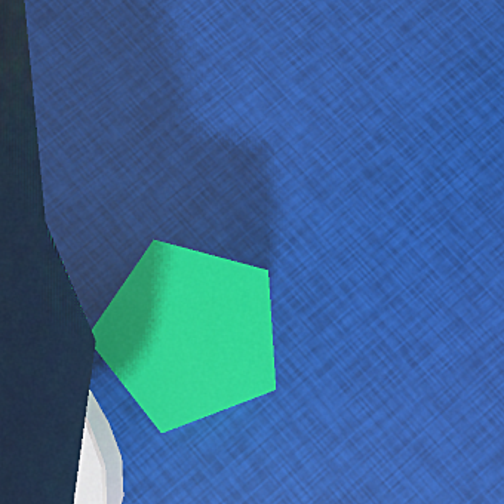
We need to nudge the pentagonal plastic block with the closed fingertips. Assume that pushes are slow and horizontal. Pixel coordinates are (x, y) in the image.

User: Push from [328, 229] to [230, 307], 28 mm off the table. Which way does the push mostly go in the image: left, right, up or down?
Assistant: left

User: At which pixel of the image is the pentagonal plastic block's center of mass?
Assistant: [189, 344]

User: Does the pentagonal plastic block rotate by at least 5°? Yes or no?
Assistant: No
